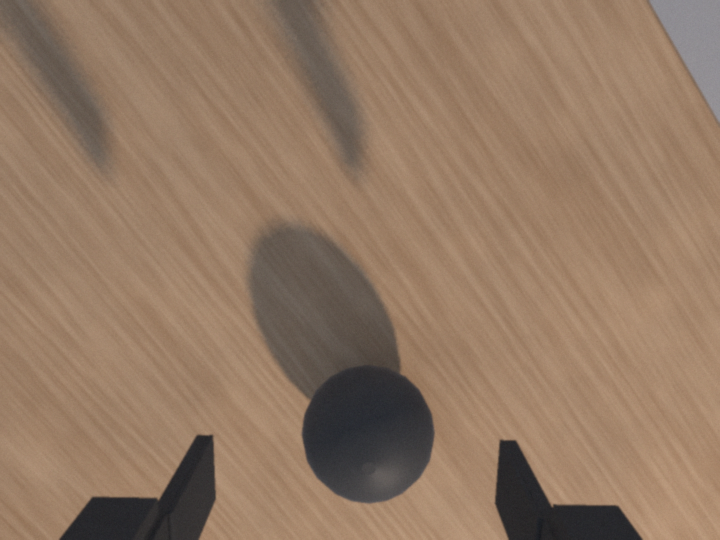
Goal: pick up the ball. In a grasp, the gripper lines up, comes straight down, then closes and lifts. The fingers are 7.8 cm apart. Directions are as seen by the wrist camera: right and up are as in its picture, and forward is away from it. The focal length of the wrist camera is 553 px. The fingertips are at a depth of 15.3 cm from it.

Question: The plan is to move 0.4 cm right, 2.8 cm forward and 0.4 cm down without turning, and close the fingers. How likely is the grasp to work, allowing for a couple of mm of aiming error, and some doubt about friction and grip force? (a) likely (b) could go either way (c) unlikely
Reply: b
